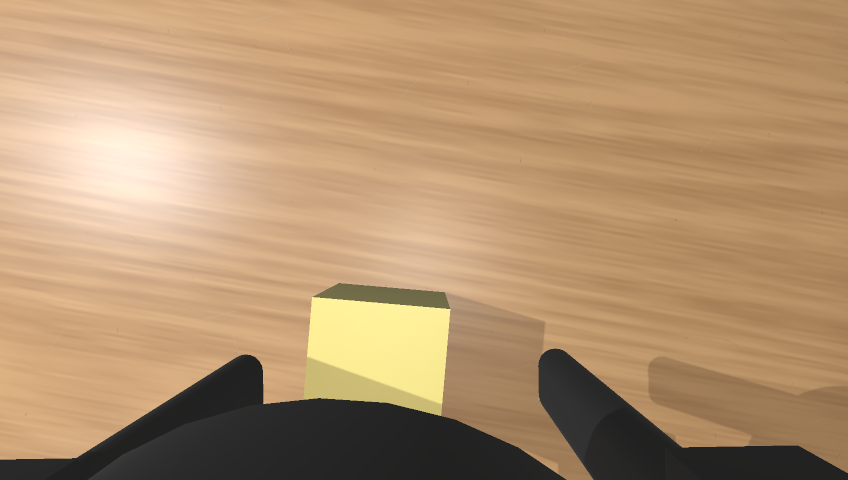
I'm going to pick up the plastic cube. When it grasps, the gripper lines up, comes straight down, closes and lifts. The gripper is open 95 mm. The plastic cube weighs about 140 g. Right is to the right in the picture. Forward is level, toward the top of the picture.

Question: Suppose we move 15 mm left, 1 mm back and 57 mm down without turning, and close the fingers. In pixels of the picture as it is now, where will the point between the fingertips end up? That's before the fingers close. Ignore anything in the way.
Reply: [376, 345]

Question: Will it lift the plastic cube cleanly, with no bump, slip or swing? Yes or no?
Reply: Yes

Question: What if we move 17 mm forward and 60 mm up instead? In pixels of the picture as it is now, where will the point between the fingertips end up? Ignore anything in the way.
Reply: [384, 395]

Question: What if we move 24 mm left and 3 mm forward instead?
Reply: [332, 371]
